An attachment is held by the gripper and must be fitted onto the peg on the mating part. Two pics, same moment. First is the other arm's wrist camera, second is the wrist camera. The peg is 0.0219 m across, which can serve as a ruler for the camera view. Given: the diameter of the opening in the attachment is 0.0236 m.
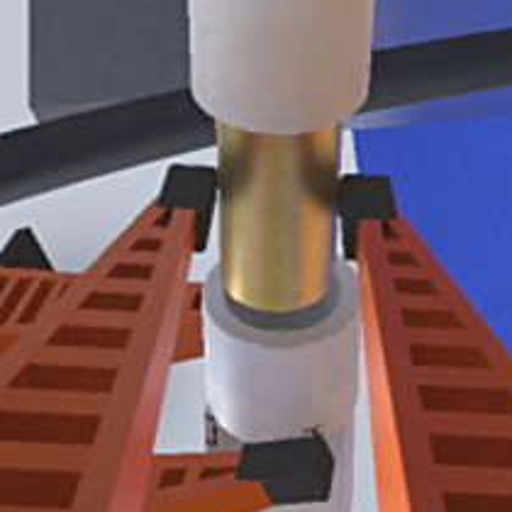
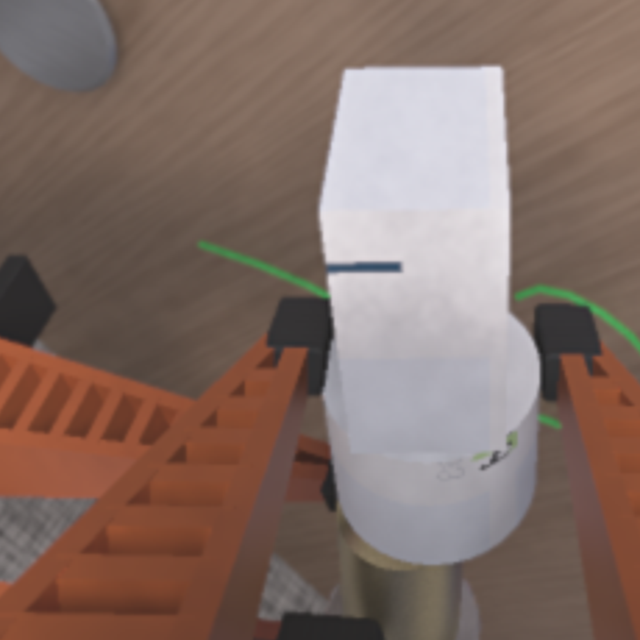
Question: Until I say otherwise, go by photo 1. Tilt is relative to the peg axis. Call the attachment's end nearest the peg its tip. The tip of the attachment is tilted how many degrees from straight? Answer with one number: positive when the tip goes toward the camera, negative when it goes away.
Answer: -4°
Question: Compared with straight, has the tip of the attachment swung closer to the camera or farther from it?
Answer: farther
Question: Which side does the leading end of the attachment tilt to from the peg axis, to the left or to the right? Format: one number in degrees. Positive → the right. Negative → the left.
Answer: -1
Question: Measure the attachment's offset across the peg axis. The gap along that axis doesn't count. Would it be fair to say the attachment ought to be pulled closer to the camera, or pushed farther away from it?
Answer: pulled
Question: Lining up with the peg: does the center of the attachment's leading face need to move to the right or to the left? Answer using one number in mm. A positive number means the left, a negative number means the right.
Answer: 1.0
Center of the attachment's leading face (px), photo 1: (282, 288)
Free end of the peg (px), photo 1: (277, 275)
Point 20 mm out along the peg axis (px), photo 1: (276, 352)
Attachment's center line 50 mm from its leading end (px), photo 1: (284, 473)
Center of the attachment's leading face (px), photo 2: (436, 471)
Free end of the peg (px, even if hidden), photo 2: (403, 499)
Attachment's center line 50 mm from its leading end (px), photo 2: (424, 238)
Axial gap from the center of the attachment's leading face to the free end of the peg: 8.1 mm
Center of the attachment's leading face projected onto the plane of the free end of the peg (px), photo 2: (435, 499)
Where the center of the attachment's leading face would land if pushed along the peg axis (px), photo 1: (282, 256)
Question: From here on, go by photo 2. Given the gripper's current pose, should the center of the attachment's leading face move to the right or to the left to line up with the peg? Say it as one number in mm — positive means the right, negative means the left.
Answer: -5.2
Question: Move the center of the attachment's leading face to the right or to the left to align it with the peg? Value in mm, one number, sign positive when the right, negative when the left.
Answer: -5.2
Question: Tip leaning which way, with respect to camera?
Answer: Toward the camera.
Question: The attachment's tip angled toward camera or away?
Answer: toward
